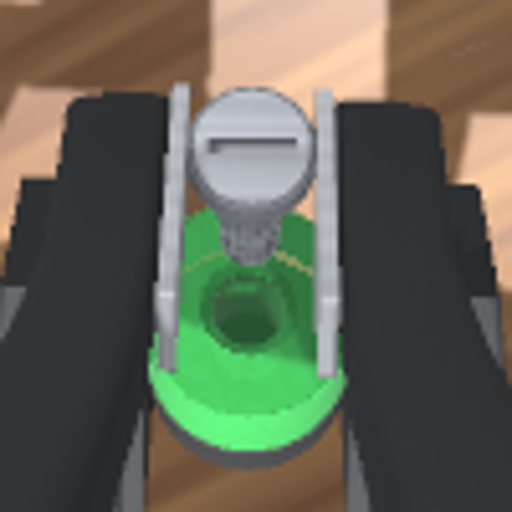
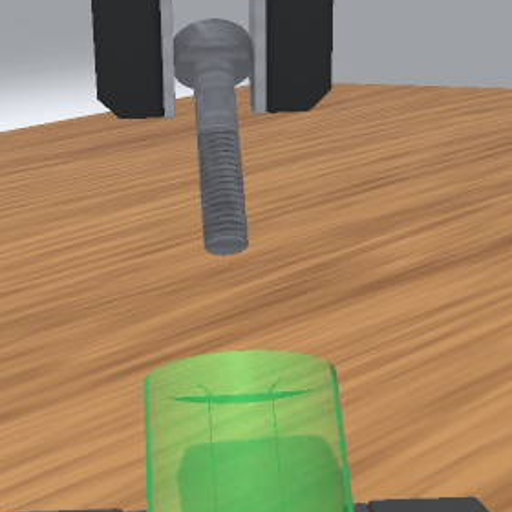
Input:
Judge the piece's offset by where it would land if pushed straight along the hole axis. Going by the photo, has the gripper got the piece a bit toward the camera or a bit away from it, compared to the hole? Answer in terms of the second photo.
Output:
A bit away from the camera, 2 mm.
